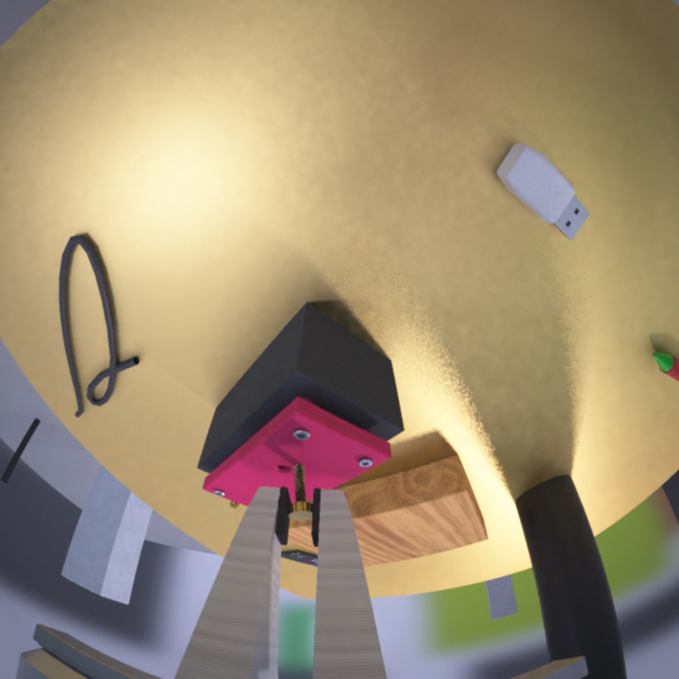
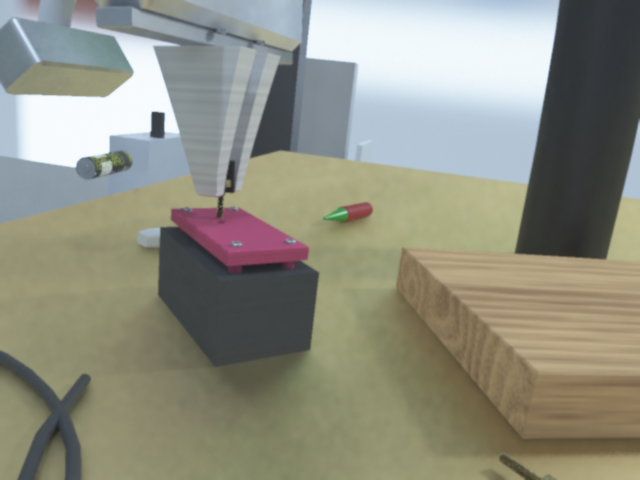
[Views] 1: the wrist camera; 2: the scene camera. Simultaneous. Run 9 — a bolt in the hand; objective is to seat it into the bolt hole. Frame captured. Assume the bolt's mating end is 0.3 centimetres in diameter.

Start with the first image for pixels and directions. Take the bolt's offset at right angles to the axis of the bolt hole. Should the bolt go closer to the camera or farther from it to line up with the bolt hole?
Farther
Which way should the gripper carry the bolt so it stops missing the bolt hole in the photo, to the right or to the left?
It should carry it to the left.
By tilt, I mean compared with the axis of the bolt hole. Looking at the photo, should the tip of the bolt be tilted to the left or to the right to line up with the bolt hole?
To the right.
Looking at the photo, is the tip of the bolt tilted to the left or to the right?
To the left.
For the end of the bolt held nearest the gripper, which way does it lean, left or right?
right
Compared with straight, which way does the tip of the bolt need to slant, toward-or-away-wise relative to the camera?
Toward the camera
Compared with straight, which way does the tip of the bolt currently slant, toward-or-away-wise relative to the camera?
Away from the camera
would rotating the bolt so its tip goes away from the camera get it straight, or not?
no
